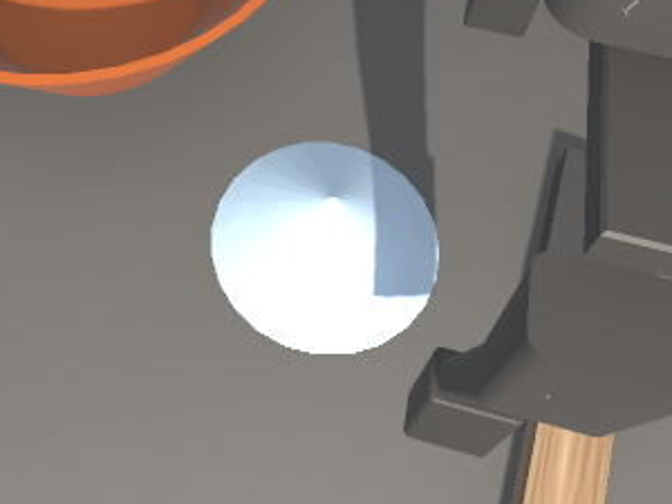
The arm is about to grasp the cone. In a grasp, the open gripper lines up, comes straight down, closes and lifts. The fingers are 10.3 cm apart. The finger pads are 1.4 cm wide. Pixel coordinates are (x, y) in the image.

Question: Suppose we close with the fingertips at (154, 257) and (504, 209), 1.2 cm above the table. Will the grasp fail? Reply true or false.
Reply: true
